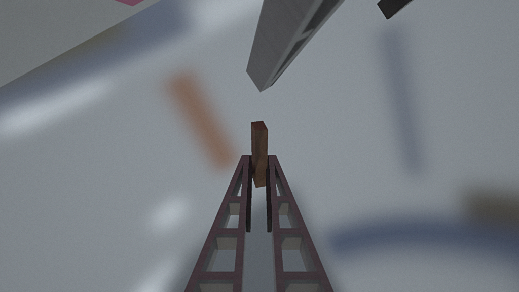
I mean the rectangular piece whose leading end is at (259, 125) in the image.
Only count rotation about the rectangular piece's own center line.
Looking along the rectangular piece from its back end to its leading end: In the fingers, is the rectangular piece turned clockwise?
yes

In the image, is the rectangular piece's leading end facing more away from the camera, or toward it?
toward
